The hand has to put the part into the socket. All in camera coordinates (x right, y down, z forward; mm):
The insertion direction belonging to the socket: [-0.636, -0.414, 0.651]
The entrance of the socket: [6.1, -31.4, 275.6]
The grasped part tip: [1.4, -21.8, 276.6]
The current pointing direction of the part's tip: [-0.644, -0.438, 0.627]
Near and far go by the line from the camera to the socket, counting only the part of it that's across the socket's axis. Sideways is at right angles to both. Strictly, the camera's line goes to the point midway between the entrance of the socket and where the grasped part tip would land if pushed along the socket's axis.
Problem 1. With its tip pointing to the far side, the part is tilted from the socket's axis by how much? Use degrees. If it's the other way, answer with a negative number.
-2
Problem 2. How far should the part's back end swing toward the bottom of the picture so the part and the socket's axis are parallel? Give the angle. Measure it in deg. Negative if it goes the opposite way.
-1
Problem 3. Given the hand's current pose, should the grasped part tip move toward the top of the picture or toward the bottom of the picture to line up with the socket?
up
